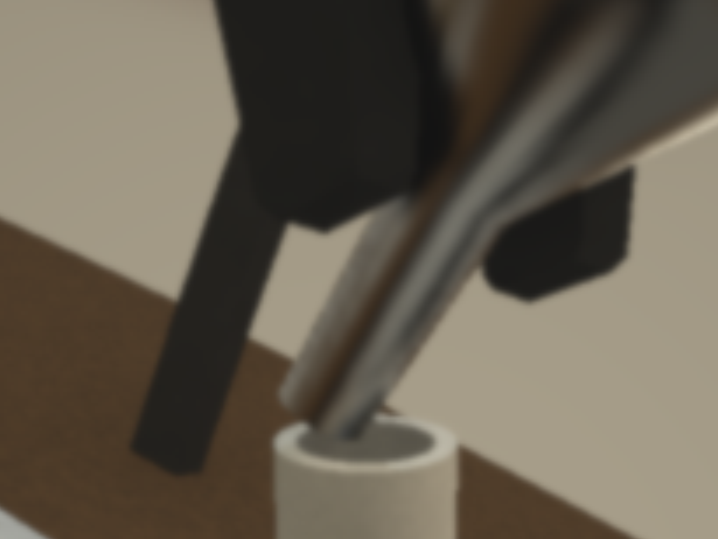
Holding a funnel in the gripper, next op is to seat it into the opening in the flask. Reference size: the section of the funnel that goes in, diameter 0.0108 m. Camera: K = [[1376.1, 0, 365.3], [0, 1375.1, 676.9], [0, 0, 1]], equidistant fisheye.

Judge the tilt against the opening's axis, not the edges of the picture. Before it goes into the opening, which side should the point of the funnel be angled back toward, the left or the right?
It should be angled back toward the right.
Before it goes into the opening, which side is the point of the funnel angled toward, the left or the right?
It's angled toward the left.
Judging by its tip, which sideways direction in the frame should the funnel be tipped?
Right
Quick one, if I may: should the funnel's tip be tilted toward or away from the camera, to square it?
Toward
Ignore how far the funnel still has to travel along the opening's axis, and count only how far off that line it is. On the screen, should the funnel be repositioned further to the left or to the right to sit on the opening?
It should be repositioned further to the right.
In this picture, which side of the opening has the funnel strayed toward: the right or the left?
It has strayed toward the left.
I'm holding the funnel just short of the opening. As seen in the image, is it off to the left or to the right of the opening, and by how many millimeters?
To the left, 4 mm
